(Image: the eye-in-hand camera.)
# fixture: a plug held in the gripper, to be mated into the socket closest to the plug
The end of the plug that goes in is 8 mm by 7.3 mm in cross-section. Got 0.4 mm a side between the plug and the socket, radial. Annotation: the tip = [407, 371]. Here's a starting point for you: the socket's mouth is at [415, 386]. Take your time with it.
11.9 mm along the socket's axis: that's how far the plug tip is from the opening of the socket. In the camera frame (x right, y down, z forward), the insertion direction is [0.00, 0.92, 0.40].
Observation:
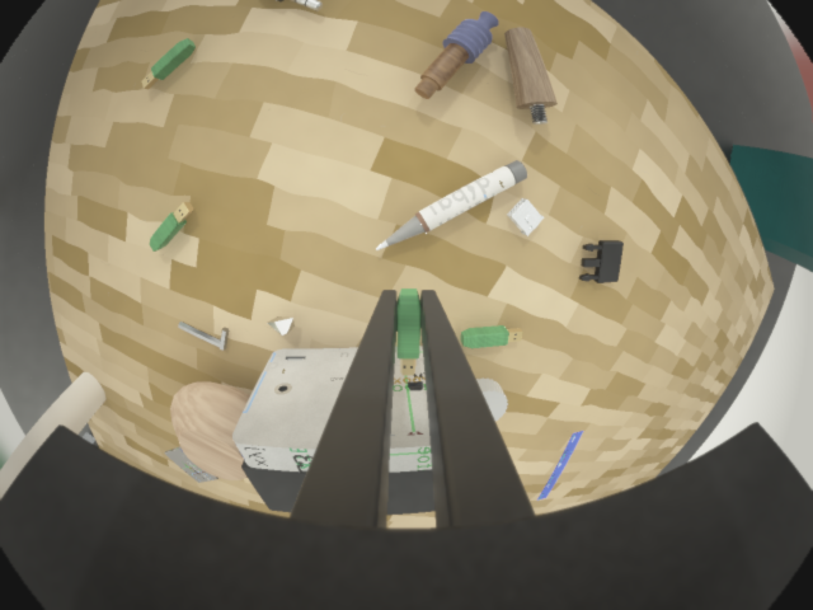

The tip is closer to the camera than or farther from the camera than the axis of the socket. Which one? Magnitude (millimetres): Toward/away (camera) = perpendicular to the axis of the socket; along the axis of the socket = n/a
closer, 2.4 mm

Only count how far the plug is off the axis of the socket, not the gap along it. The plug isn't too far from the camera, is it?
No, it isn't.

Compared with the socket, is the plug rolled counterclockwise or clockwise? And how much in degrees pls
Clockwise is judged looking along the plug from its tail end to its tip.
Can't tell exactly from this view: somewhere between 16° clockwise and 17° counterclockwise. I'd look again from closer, or from another side.

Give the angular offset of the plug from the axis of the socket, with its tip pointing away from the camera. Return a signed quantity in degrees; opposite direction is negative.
1
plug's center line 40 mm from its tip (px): [408, 301]
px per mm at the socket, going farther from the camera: 1.1
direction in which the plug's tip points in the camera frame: [-0.01, 0.91, 0.41]
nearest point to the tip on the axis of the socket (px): [416, 369]
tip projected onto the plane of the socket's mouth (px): [407, 388]
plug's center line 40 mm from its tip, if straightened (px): [408, 301]
